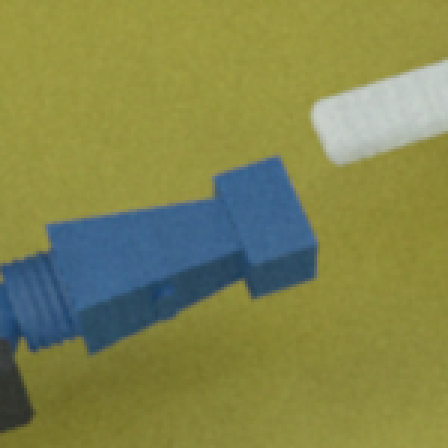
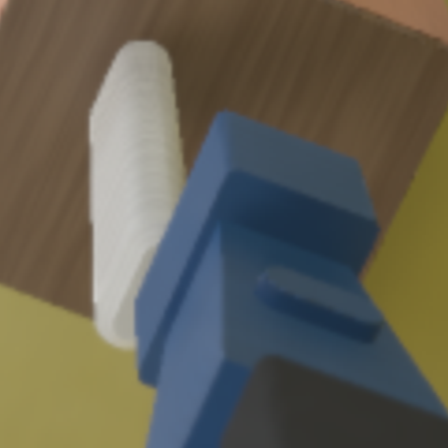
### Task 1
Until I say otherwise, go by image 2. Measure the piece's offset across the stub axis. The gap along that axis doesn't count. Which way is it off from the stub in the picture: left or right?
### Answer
Right
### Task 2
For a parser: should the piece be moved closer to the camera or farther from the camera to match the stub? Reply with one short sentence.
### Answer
It should be moved farther from the camera.
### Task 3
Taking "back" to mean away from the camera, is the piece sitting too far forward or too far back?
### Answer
too far forward
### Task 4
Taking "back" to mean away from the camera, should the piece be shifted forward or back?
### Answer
back
